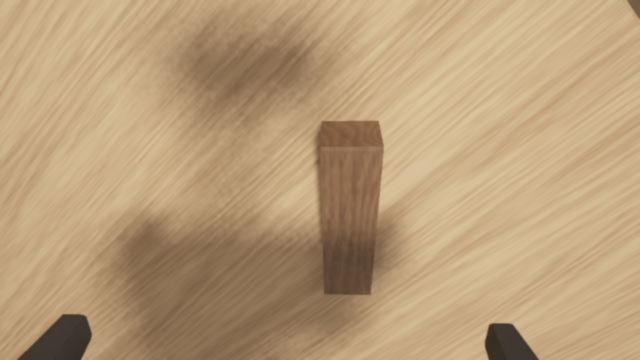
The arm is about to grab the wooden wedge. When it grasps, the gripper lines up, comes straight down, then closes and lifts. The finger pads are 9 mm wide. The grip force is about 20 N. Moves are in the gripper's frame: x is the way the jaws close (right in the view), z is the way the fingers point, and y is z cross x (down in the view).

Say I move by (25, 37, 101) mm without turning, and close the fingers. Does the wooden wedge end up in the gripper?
No.

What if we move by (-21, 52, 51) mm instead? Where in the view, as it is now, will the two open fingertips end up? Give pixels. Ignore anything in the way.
(120, 319) and (376, 324)
